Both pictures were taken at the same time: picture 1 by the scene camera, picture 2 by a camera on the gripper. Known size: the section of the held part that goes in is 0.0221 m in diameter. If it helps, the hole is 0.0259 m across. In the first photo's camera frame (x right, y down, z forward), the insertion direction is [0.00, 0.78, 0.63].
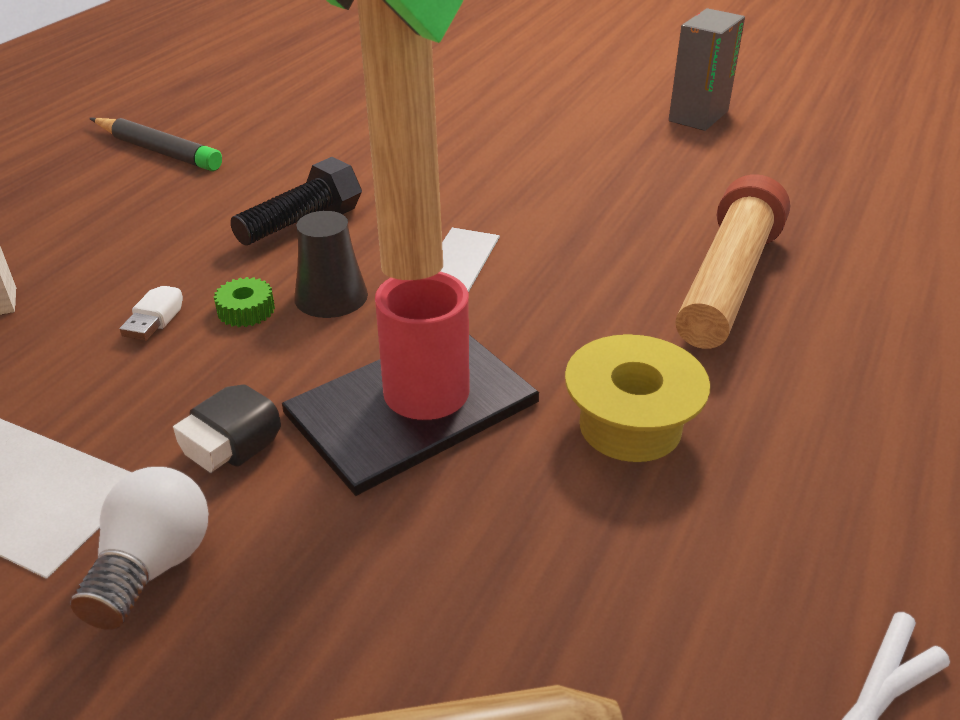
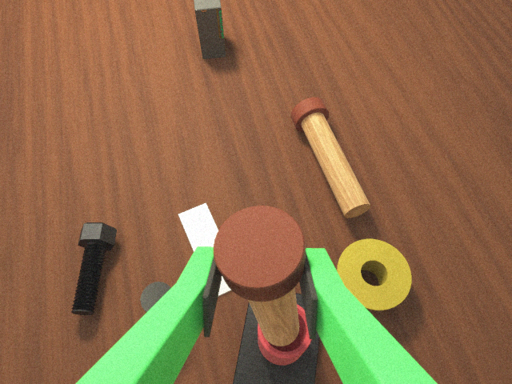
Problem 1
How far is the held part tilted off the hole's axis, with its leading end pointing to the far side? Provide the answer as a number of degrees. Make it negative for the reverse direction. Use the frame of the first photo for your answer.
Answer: -8

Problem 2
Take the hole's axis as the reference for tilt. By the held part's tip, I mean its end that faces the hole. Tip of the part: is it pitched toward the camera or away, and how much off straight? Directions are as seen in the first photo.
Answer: Toward, 8°

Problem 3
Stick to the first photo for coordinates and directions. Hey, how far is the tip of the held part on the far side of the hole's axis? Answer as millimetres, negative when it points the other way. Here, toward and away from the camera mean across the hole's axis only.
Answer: 2.2

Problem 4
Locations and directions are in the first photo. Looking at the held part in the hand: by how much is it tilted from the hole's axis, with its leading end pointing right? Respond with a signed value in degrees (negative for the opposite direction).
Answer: 1

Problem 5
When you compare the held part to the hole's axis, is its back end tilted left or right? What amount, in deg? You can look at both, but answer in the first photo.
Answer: 1° left
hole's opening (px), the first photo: [421, 294]
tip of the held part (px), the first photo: [412, 266]
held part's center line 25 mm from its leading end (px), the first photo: [407, 199]
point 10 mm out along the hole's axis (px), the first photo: [420, 271]
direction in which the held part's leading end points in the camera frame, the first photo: [0.03, 0.86, 0.51]
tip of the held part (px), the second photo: [280, 326]
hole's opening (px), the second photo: [285, 328]
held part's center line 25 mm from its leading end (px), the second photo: [277, 314]
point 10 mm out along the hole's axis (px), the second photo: [286, 325]
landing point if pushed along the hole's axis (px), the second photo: [279, 329]
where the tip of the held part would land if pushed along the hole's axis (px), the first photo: [413, 291]

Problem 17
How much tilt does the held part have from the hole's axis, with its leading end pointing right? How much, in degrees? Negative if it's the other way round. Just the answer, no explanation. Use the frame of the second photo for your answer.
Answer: 7

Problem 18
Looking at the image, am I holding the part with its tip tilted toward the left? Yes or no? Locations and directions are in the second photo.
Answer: No
